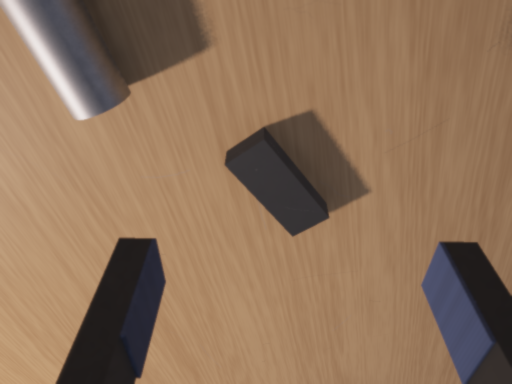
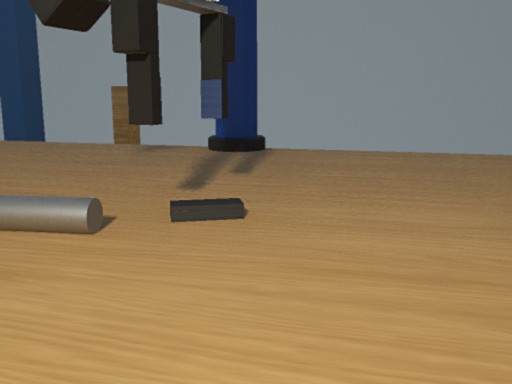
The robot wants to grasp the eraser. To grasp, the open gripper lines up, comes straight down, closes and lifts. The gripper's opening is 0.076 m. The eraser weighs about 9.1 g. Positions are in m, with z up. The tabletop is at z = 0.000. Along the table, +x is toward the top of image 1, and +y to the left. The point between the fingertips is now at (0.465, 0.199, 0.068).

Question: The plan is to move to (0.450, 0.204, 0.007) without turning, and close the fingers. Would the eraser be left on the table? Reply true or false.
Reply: false
